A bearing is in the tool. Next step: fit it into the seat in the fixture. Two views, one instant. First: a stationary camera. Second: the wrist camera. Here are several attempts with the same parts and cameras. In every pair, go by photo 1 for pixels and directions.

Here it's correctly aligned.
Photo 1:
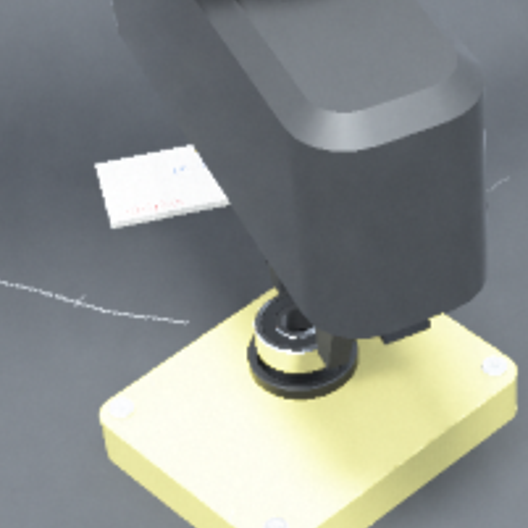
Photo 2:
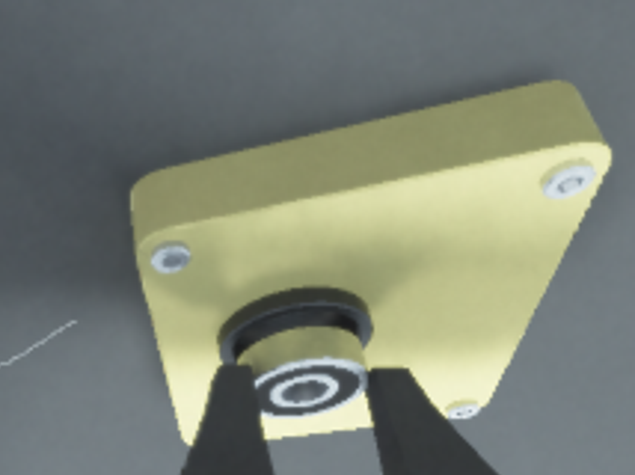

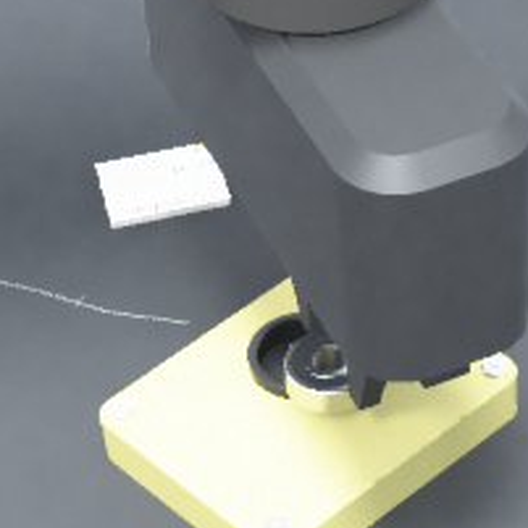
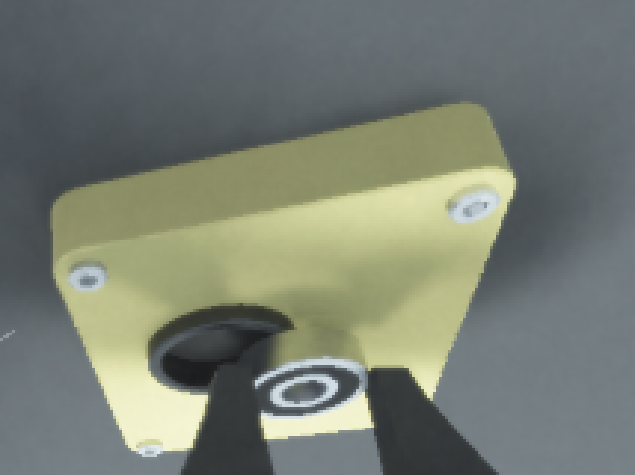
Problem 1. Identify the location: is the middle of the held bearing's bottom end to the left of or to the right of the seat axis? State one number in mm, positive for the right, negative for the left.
6.1
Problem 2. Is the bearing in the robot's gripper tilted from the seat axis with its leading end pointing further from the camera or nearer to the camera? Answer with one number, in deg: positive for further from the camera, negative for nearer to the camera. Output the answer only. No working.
-1
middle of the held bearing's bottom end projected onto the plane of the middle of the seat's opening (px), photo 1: [330, 382]
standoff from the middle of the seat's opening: 0.4 mm
